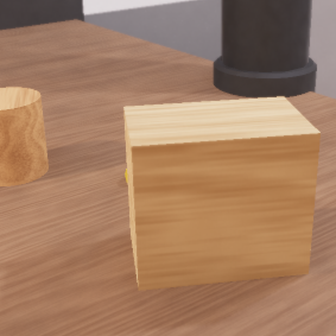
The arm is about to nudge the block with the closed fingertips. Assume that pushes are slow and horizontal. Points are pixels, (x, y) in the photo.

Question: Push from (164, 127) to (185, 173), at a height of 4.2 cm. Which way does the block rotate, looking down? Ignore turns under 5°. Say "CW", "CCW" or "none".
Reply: CCW
